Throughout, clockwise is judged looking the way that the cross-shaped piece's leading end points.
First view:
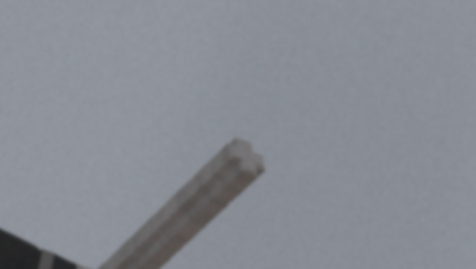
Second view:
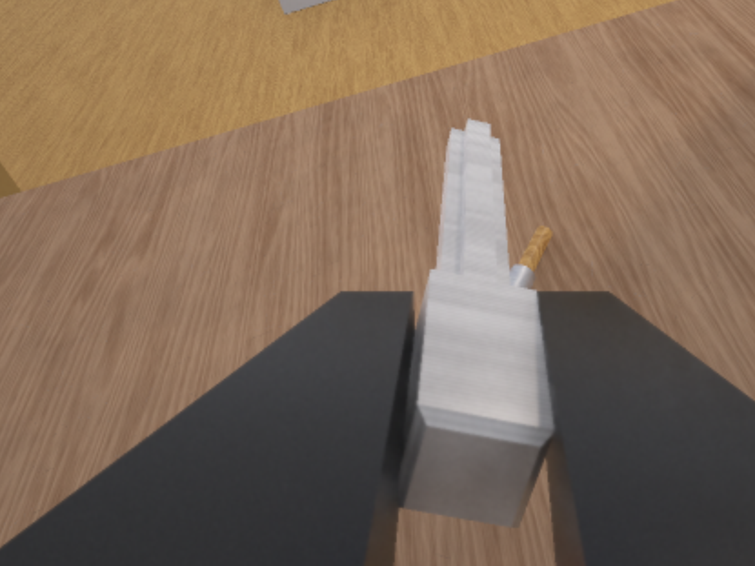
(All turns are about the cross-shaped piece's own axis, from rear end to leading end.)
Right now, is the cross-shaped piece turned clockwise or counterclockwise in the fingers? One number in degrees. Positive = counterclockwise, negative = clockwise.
-14
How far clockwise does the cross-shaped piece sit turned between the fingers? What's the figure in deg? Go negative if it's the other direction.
14
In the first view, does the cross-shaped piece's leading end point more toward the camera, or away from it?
toward
